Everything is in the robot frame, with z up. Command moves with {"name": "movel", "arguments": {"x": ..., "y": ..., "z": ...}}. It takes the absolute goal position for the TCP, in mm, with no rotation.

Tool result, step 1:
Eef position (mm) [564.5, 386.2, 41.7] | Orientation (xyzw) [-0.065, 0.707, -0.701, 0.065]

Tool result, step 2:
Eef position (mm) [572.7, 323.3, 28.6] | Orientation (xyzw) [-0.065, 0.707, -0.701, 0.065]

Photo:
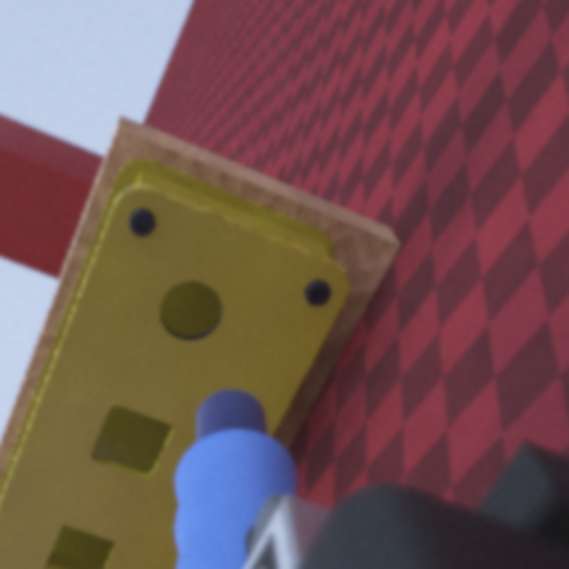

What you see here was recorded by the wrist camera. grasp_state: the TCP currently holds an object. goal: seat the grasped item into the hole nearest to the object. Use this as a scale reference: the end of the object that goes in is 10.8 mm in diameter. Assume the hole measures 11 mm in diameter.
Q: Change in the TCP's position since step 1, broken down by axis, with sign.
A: [8.2, -62.9, -13.1]
